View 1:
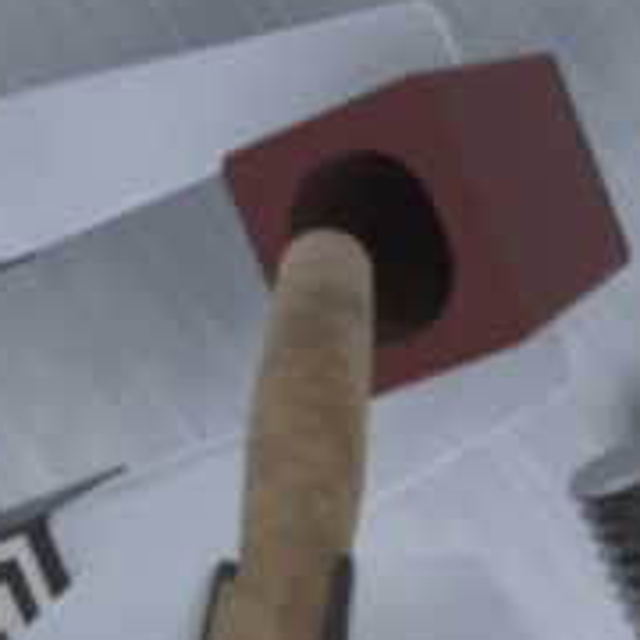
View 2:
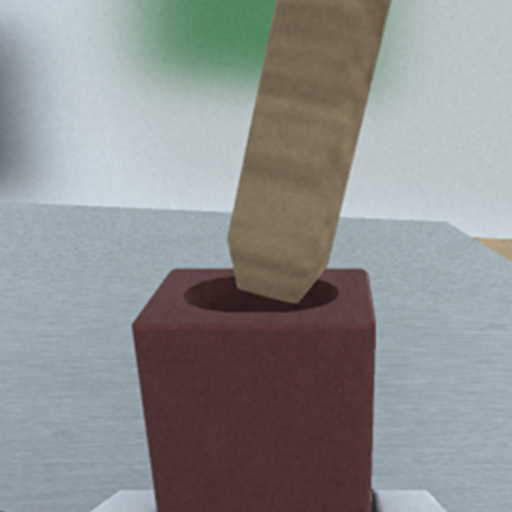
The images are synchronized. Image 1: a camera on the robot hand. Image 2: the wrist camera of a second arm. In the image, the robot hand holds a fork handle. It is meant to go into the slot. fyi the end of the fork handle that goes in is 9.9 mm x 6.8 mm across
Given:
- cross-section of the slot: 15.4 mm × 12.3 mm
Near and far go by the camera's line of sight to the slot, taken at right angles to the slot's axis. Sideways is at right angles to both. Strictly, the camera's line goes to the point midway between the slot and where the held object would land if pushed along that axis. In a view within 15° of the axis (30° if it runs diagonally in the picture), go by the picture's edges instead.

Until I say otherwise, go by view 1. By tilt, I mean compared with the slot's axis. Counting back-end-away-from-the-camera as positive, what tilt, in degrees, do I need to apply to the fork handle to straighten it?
14 degrees

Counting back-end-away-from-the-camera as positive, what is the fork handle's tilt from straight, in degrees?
-14 degrees

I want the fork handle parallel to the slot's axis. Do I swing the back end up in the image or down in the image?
up

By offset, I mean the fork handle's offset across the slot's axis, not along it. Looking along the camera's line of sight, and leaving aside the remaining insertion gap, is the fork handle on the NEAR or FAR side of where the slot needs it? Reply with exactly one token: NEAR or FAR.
FAR

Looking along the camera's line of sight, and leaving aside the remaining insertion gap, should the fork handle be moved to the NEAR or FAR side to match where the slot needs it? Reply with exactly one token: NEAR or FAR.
NEAR

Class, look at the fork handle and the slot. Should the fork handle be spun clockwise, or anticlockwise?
anticlockwise

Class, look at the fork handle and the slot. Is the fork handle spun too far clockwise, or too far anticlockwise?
clockwise
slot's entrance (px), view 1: (370, 248)
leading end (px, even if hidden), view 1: (329, 278)
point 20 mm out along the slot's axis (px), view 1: (269, 291)
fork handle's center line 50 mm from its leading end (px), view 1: (292, 563)
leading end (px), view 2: (267, 295)
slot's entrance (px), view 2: (261, 292)
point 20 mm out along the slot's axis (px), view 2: (250, 67)
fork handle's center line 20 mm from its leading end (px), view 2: (317, 70)
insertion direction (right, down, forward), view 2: [0.00, 0.88, 0.47]
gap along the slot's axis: 0.9 mm
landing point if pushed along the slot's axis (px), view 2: (268, 304)
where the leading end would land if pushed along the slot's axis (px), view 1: (333, 276)
